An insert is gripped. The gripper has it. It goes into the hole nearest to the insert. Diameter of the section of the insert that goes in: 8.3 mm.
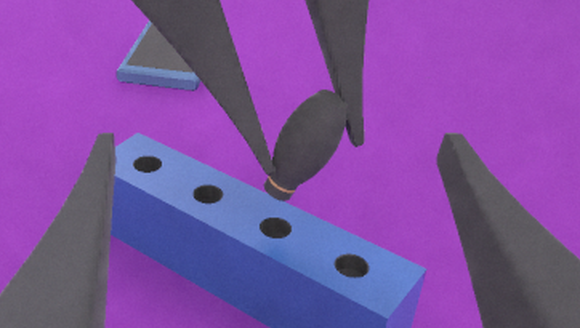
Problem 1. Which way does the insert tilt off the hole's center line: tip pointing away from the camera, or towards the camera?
Towards
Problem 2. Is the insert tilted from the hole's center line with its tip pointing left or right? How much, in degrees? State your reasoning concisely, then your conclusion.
Tip at [276, 191]
30 mm back along its center line: [329, 104]
If it were straight, that would be at [285, 98]
The difference has a component of 44.9 px right
At about 3.99 px/mm, that's 44.9 / 3.99 = 11.3 mm
Its tail end leans asin(11.3 / 30) = 22° that way, so its tip points left
Answer: 22° left
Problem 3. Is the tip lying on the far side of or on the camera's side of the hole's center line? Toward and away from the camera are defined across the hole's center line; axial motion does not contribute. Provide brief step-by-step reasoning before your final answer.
Tip at [276, 191], hole at [275, 227]
Gap along the axis ≈ 11.3 mm
Pushed straight in, it lands at [273, 222]
Its miss has a component of 4.7 px away from the camera
Scale that way ≈ 2.29 px/mm
Offset = 4.7 / 2.29 = 2.1 mm
Answer: Far side
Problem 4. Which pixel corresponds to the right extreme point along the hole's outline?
[290, 229]
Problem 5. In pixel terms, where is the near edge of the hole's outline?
[274, 237]
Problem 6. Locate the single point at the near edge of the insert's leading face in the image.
[276, 199]
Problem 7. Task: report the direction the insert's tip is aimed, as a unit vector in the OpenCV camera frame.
[-0.38, 0.77, 0.51]
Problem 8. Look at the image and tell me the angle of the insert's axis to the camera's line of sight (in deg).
60
